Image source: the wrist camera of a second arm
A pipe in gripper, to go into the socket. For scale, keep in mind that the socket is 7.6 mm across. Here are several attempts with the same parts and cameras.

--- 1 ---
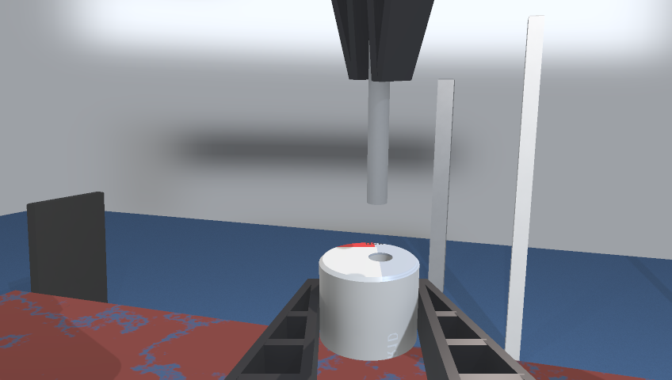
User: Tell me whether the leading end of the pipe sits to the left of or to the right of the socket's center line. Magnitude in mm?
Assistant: left, 1.4 mm
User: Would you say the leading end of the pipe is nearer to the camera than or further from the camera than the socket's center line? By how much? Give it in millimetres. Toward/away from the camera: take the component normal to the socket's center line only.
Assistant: further, 0.6 mm
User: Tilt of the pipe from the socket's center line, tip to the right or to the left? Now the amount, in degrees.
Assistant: left, 0.1°
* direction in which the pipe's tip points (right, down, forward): [0.00, 0.97, 0.26]

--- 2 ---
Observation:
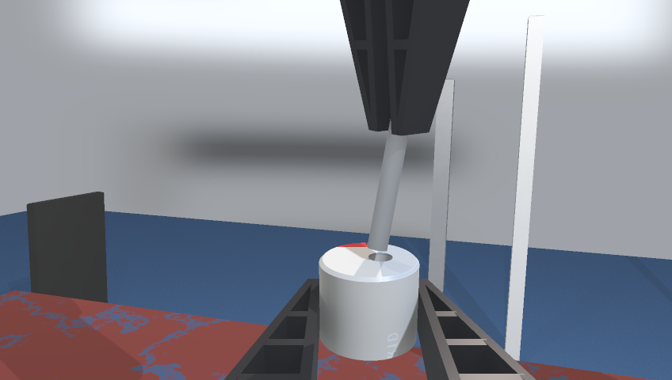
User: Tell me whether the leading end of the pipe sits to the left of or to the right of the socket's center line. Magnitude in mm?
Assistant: left, 1.1 mm
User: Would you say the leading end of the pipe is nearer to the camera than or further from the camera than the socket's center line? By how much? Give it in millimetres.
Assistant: nearer, 1.2 mm
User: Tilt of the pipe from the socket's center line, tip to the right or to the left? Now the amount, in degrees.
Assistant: left, 9.2°
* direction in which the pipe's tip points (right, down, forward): [-0.17, 0.98, 0.10]

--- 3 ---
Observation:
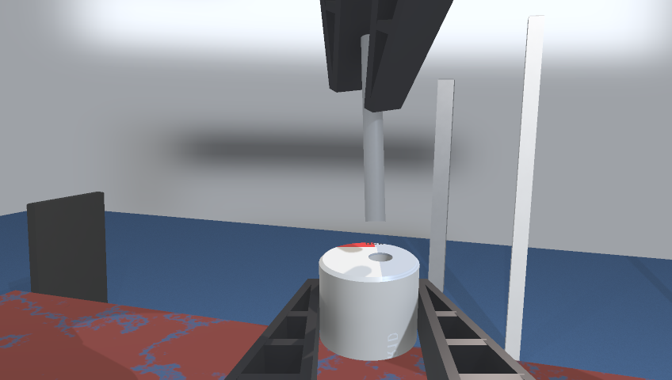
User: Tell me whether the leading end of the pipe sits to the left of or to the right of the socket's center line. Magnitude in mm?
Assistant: left, 1.8 mm
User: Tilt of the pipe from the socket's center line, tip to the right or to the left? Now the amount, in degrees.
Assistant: right, 2.4°
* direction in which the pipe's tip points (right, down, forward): [0.02, 1.00, -0.05]

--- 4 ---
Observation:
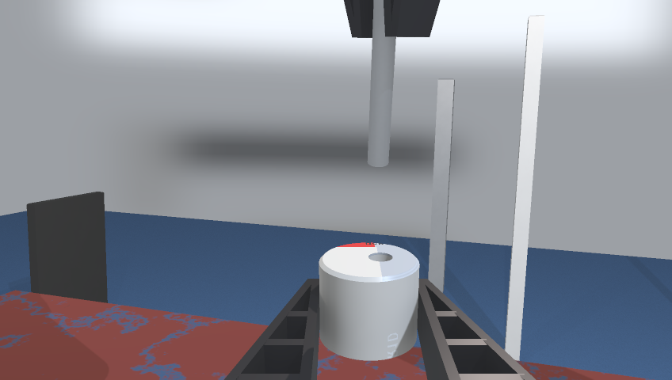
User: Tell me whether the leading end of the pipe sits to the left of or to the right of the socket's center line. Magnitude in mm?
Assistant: left, 1.3 mm
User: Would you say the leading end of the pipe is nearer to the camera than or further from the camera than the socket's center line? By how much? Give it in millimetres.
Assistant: nearer, 1.5 mm
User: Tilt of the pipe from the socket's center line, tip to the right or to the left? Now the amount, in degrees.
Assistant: left, 1.7°
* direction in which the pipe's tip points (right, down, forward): [-0.01, 0.87, 0.50]
